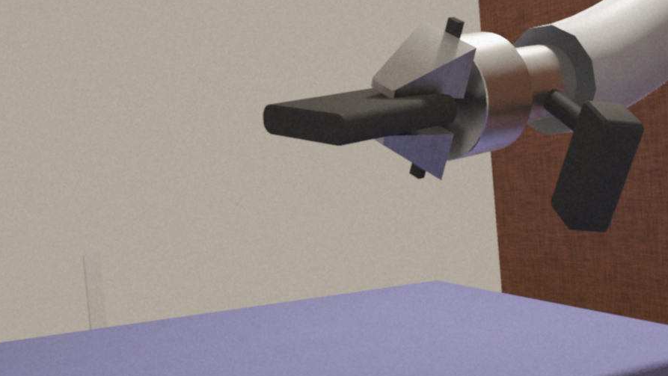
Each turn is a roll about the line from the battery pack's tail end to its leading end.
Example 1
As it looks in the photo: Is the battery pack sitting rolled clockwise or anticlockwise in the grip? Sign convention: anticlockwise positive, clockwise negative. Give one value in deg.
18.7

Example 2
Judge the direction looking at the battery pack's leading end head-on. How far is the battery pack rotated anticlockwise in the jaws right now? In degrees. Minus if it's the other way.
18.7
